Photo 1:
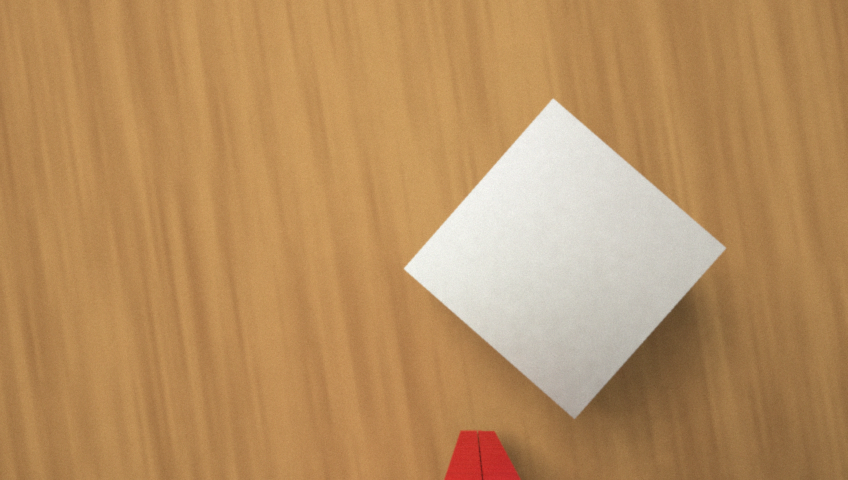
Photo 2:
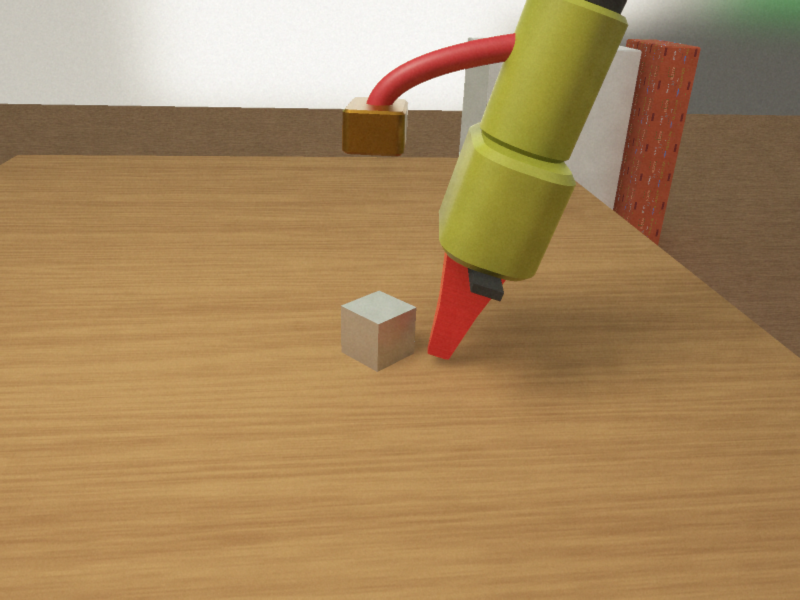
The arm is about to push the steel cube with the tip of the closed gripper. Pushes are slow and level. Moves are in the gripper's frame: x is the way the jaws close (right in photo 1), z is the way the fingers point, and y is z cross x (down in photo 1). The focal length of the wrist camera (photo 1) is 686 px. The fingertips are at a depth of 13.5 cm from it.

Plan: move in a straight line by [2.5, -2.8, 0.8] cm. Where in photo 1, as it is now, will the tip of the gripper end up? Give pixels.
[605, 313]

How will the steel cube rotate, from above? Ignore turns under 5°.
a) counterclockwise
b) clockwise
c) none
a

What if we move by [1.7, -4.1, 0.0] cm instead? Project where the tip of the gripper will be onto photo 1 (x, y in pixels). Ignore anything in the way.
[576, 261]

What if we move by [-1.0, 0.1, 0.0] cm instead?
[425, 466]

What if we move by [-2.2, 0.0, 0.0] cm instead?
[362, 459]
